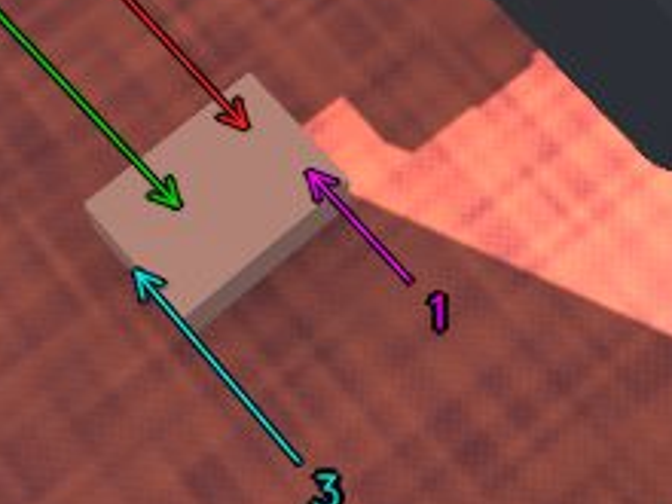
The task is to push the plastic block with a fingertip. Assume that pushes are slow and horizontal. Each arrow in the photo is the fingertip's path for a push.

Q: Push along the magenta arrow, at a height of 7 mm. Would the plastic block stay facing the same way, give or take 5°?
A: No
